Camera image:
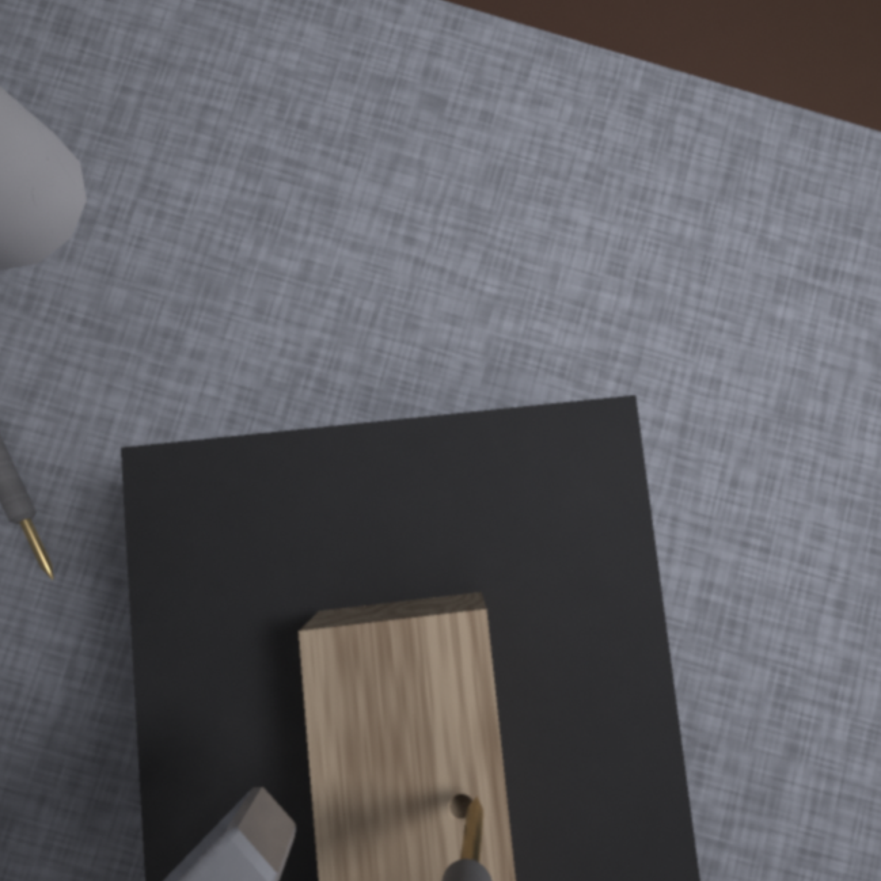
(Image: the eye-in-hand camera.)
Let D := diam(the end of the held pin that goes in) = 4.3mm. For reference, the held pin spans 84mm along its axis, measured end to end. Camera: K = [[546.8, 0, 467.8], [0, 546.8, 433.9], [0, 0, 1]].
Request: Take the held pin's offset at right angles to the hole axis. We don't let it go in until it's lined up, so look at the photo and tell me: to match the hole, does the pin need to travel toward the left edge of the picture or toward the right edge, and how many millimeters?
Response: Toward the left edge, 4.2 mm

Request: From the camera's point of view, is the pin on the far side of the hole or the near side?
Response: The near side

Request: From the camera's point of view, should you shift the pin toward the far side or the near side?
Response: The far side

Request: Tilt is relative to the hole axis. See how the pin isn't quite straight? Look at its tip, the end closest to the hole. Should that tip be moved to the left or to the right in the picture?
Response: Left

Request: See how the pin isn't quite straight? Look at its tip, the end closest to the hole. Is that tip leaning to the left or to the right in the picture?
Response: Right
